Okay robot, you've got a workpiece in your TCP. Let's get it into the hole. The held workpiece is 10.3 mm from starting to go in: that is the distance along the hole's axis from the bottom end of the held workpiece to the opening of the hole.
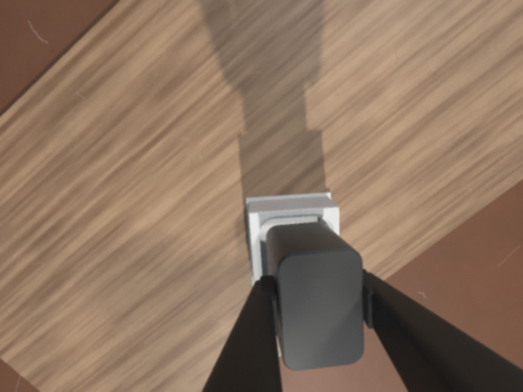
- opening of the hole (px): [296, 265]
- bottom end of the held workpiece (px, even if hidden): [299, 268]
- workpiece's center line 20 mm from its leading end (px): [308, 285]
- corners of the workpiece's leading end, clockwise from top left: [266, 227], [327, 221], [330, 307], [272, 313]
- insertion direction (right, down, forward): [-0.02, -0.21, 0.98]
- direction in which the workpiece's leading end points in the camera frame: [-0.08, -0.15, 0.98]
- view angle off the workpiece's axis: 25°
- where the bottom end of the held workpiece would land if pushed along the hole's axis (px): [296, 259]
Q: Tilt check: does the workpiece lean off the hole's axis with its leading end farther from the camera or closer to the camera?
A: farther
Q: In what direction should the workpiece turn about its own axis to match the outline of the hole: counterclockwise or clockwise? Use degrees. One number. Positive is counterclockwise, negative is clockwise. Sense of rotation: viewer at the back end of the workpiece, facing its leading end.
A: 0
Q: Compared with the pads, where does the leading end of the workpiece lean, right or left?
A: left
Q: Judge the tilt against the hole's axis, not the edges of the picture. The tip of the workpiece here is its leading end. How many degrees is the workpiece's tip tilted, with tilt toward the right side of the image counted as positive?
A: -4°
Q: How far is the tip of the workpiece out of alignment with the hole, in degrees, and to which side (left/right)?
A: 4 degrees, left
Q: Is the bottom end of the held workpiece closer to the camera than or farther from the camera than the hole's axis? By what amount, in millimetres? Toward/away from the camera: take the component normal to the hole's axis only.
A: 3 mm closer
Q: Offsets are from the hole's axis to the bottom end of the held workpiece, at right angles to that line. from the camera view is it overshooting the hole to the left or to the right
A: to the right
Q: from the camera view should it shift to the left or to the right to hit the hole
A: to the left
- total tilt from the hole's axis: 5°
